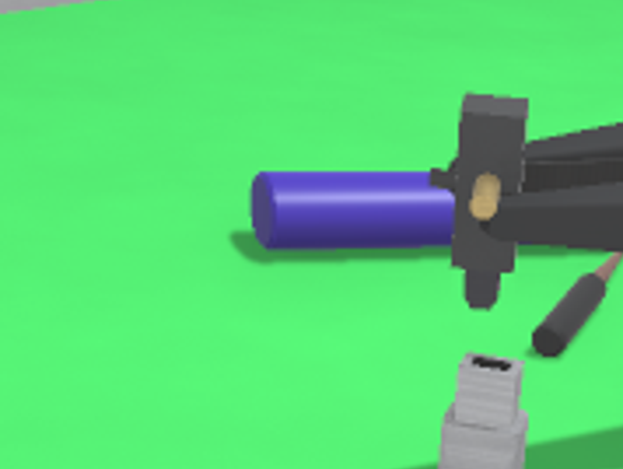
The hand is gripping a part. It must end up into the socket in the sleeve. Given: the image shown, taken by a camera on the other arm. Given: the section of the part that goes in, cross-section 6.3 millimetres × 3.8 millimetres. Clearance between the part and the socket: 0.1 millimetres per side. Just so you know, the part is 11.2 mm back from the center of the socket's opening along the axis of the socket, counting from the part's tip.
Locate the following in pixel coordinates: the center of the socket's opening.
(491, 363)
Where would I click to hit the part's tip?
(480, 307)
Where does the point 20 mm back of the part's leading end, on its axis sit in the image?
(487, 205)
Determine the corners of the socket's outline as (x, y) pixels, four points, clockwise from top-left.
(476, 357), (511, 362), (506, 370), (471, 364)
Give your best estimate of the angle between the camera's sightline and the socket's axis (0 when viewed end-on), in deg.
68
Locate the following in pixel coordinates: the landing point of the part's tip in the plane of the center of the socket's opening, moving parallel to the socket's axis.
(474, 364)
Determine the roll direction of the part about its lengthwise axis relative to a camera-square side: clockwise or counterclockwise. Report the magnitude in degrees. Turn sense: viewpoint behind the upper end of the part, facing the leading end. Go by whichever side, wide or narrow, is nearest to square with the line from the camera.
Can't tell exactly from this view: probably between 31° clockwise and 16° counterclockwise. A closer look or another angle would help.
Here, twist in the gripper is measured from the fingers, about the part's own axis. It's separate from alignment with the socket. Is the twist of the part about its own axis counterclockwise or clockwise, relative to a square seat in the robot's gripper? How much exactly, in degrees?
Hard to tell from this view: probably between 53° clockwise and 7° clockwise. I'd look again from closer, or from another side.
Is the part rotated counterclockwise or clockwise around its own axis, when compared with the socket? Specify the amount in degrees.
Can't tell exactly from this view: probably between 7° clockwise and 40° counterclockwise. A closer look or another angle would help.
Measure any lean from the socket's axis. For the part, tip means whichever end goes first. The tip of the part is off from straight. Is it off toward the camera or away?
away
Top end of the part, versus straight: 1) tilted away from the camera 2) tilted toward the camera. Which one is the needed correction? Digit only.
1
